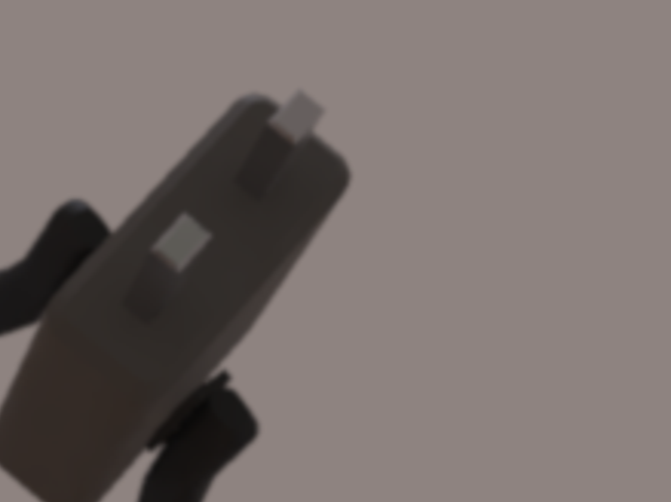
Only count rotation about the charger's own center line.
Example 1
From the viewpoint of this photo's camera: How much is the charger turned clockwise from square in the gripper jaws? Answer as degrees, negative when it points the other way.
-12.0
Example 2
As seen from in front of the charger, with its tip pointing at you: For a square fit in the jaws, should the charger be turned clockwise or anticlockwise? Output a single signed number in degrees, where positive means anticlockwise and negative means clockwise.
-12.0
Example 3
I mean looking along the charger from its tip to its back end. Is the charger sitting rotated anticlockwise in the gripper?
yes
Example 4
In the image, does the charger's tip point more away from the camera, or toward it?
toward
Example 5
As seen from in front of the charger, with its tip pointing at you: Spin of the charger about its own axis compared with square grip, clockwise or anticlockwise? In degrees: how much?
12.0 deg anticlockwise
